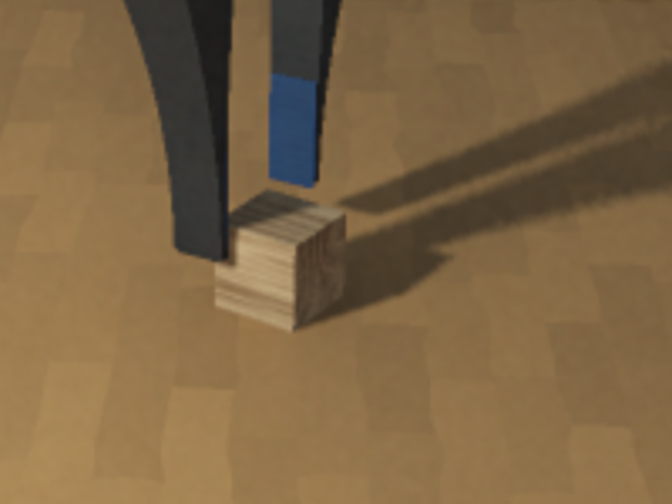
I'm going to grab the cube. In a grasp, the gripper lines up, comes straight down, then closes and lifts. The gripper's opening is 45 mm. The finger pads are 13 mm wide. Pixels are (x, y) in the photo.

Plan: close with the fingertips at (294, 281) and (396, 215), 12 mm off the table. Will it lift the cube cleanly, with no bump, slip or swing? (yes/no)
no
